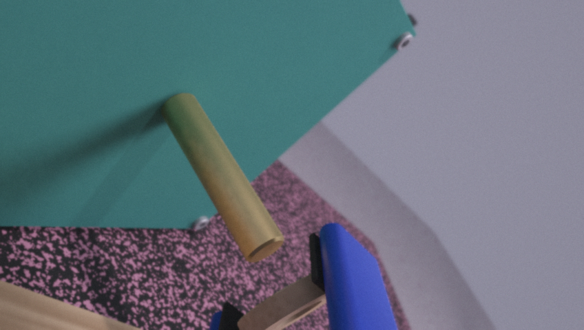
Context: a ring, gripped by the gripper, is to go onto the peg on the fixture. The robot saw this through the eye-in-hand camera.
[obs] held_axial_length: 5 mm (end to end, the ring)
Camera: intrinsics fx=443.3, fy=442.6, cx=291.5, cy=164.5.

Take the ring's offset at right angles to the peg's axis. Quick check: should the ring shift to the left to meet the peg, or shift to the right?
It should shift to the right.
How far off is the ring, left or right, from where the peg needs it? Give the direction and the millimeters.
0.9 mm left
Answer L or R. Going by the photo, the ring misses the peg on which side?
L
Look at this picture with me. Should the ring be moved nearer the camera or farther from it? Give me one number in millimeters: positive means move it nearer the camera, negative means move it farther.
+3.7 mm
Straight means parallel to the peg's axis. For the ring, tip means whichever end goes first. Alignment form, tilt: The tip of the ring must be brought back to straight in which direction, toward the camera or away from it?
The tip must be brought back 2° away from the camera.
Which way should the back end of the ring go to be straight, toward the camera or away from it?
Toward the camera, by 2°.
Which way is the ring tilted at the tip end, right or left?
Right
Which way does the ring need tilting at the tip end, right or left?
Left
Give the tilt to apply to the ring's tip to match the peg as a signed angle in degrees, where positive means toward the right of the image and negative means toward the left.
-3°
